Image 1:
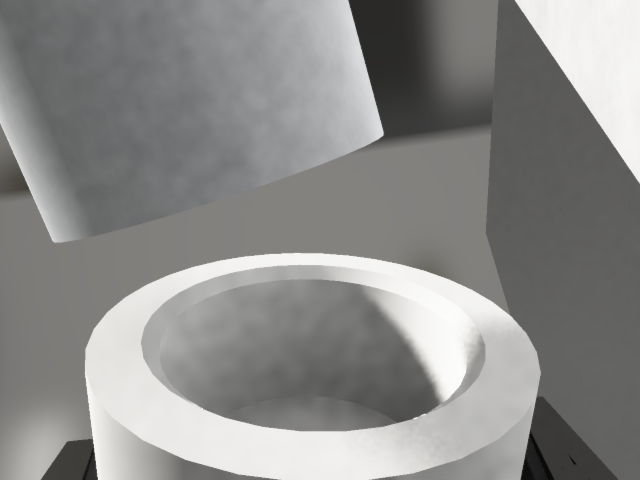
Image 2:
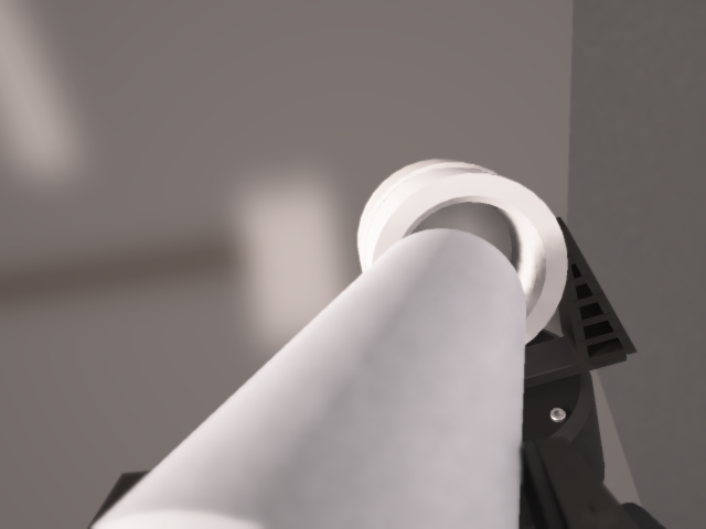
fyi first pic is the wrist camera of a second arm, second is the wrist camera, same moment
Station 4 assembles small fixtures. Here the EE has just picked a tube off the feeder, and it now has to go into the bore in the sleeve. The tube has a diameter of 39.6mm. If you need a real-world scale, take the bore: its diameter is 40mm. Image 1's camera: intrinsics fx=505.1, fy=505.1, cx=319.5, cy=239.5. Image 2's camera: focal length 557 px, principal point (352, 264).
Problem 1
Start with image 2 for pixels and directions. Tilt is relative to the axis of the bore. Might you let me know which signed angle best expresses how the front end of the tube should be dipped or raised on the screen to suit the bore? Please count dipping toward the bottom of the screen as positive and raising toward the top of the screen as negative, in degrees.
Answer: +1.8°
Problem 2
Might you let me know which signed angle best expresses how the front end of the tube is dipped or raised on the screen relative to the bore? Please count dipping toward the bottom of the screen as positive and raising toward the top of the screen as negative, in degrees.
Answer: -1.8°
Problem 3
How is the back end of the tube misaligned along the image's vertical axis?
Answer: Tilted down
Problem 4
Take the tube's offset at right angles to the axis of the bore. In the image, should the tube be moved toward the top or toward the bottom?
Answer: Top
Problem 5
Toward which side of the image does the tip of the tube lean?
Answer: Right
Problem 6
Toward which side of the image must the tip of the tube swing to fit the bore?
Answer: Left
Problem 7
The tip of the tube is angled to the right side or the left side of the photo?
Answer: It is angled to the right side.
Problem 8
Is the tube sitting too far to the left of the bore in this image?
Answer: Yes
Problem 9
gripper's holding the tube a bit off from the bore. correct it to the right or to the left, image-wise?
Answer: to the right
